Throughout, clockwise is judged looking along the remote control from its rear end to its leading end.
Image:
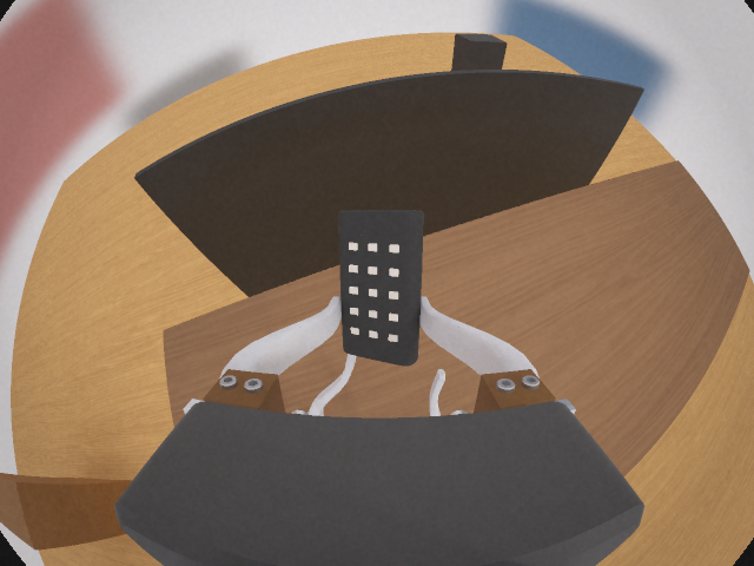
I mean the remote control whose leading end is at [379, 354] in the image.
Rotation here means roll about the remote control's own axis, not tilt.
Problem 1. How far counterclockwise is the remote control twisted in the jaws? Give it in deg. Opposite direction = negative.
-24
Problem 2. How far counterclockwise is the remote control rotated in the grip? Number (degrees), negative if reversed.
-24
